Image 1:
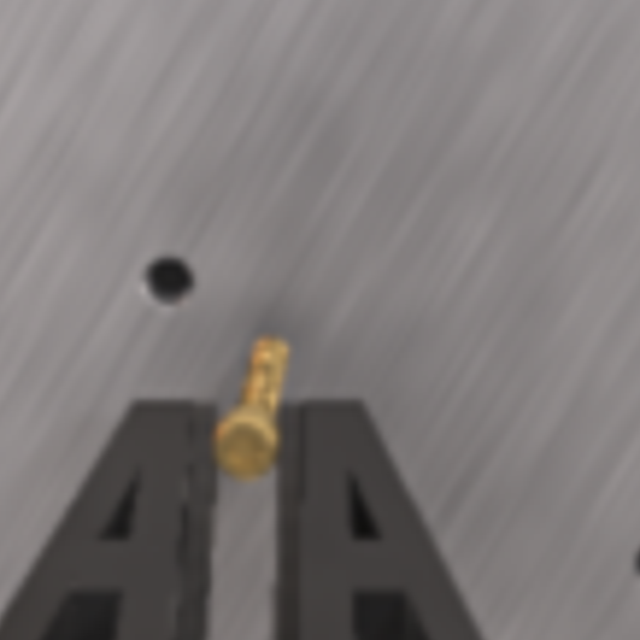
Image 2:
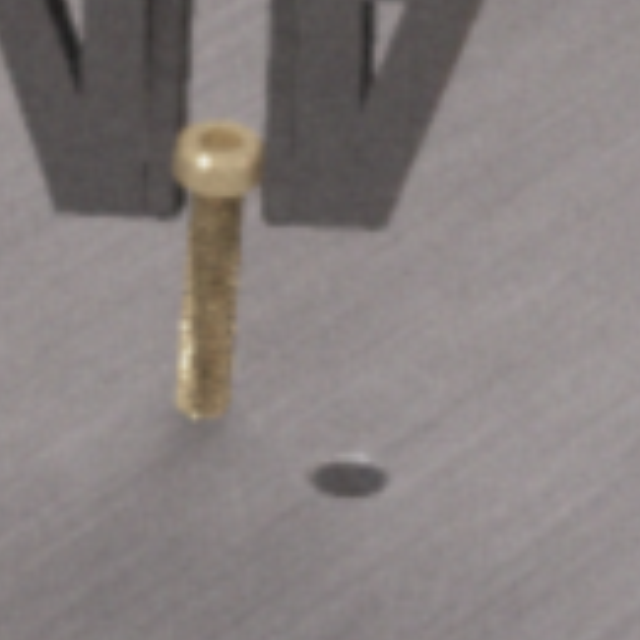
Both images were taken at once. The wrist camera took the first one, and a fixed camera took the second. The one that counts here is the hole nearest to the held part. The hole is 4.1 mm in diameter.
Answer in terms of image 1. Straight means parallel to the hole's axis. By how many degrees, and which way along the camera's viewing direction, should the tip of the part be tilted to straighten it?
3° toward the camera
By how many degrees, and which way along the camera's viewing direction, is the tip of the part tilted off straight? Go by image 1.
3° away from the camera
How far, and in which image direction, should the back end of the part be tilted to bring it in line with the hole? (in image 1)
4° to the right
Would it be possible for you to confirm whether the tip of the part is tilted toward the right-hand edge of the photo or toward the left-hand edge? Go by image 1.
It is tilted toward the right-hand edge.
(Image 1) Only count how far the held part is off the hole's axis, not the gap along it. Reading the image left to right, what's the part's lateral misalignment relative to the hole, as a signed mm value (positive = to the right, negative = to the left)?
+10 mm
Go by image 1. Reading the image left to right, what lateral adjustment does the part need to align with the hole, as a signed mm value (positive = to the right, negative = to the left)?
-10 mm
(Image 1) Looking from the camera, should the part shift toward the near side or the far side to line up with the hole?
Near side
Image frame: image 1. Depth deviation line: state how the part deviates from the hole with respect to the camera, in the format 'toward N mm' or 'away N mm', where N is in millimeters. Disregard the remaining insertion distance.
away 4 mm
